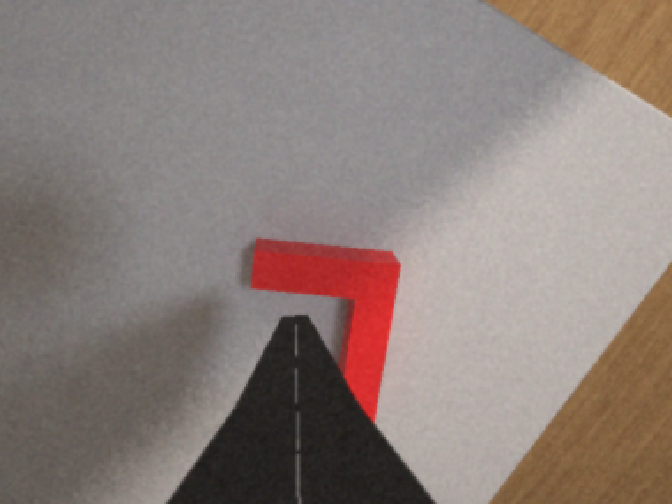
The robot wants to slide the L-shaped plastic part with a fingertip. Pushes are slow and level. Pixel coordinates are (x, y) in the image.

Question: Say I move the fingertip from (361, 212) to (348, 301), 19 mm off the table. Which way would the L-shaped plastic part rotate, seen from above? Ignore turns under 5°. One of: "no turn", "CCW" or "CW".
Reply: no turn
